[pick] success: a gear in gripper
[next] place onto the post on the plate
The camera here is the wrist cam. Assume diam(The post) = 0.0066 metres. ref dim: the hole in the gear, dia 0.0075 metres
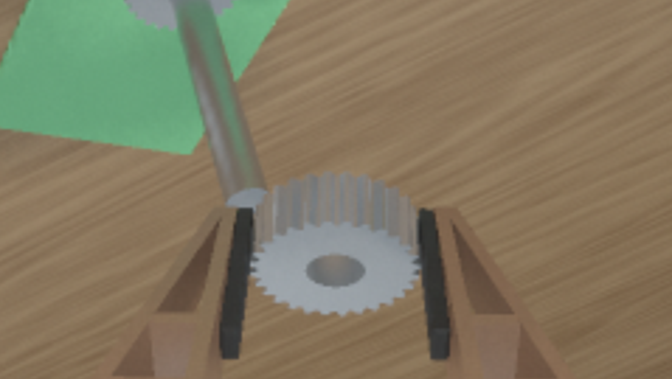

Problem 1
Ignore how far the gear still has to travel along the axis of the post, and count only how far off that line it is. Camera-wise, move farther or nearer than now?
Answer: Farther
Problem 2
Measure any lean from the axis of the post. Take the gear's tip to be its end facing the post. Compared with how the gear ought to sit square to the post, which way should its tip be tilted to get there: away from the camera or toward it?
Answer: Toward it
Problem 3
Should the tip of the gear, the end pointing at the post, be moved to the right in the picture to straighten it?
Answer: No
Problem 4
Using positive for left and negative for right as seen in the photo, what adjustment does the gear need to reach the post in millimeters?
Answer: +10.5 mm
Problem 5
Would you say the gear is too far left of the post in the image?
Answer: No
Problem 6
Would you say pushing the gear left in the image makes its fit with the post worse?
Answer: No
